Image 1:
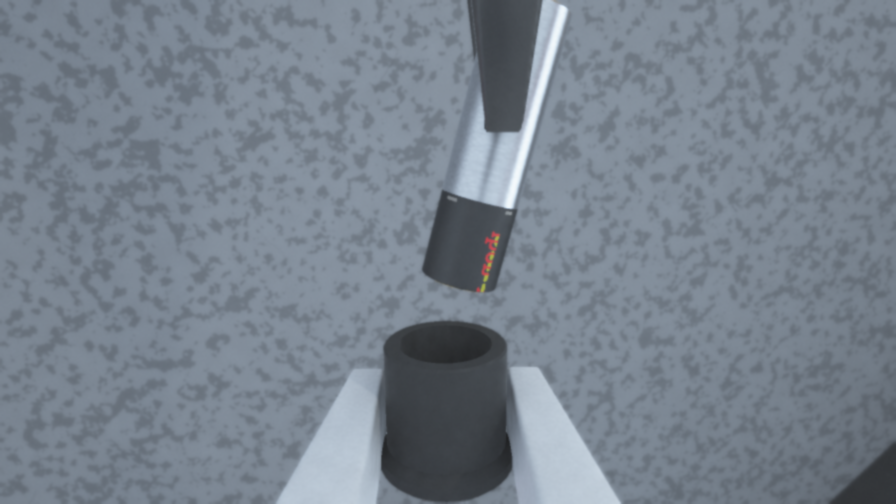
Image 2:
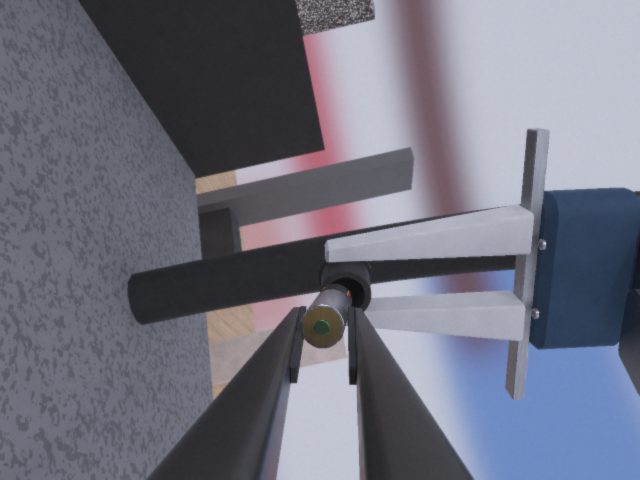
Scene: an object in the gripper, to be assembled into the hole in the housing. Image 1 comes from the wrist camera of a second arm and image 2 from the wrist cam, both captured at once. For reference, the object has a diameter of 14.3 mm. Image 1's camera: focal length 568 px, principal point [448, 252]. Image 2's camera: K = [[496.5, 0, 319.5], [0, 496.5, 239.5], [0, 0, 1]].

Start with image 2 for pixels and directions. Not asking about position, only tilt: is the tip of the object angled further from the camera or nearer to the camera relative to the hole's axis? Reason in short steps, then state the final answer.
If it were straight, the object would be seen about 25° from end-on
It's seen about 11° from end-on
Its back end leans 25 - 11 = 14° nearer to the camera, so its tip points further from the camera
So: Further
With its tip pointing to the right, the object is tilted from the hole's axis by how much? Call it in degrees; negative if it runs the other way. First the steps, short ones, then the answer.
Tip at [335, 300]
50 mm back along its center line: [322, 327]
If it were straight, that would be at [332, 365]
The difference has a component of 10.8 px to the left
At about 3.1 px/mm, that's 10.8 / 3.1 = 3.5 mm
Its back end leans asin(3.5 / 50) = 4° that way, so its tip points to the right
So: 4
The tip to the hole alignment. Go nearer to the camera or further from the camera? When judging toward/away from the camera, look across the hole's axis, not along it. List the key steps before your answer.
Image 2: tip at [335, 300], hole at [345, 295]
Image 1: tip at [458, 280], hole at [445, 342]
Let g be the gap along the axis, d the offset away from image 2's camera, and s the offset to the right in image 2
s ≈ -4.5 mm
In image 2 it looks 2.1 mm out along the axis: 0.41 g + 0.91 d + 0.02 s = 2.1
In image 1 it looks 11.5 mm out along the axis: 0.91 g + 0.01 d - 0.4 s = 11.5
Solving: g = 10.7 mm, d = -2.4 mm
So: Further
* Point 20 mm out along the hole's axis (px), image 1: [444, 237]
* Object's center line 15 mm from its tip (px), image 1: [478, 202]
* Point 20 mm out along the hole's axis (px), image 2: [345, 315]
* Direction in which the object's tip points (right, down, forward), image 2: [0.11, -0.05, 0.99]
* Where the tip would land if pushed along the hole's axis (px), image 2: [335, 290]
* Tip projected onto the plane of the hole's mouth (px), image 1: [458, 333]
